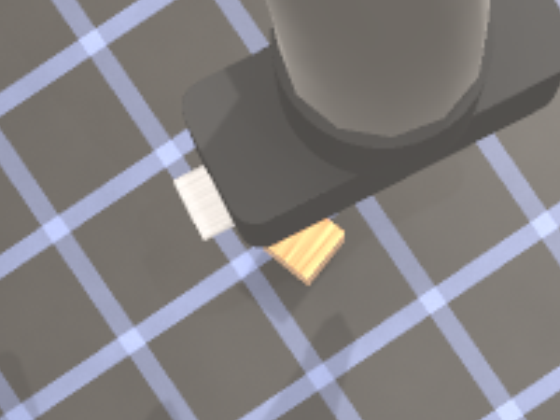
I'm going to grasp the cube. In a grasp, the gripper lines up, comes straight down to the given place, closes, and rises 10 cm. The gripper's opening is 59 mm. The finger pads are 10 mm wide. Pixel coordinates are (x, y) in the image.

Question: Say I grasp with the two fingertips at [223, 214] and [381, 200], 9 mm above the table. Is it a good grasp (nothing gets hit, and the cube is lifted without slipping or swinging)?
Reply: No
